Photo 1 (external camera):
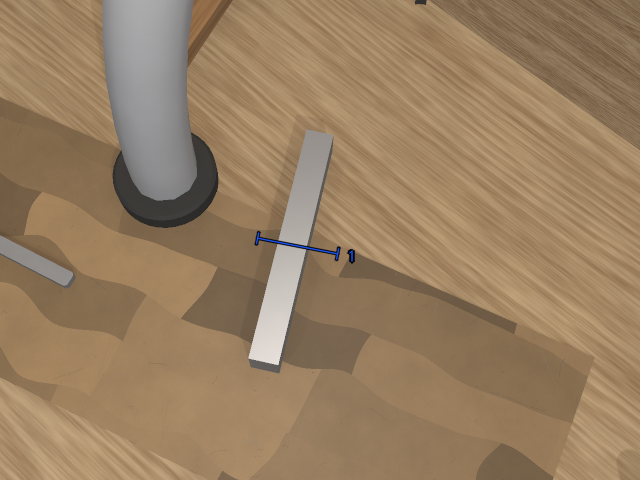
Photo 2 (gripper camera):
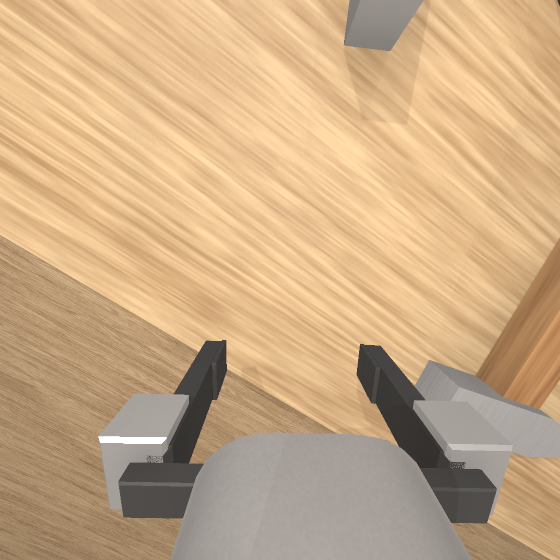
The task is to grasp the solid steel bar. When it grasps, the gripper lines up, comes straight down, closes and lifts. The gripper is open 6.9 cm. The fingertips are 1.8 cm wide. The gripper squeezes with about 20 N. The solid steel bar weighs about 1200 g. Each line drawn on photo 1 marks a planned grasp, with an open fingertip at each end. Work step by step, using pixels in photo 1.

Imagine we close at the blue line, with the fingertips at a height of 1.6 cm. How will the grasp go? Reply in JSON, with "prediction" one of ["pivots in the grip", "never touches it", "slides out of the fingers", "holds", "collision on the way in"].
Open fingertips: [257, 238] and [337, 253]
Way in: clear.
The fingers overlap it by 1.6 cm from their tips.
Width at the pads: 2.3 cm
Once gripped, the pads press on it head-on.
Weight: about 1200 g
Center of mass: [293, 247], 0.2 cm horizontally from the middle of where it's gripped
The pads can hold that.
Answer: {"prediction": "holds"}
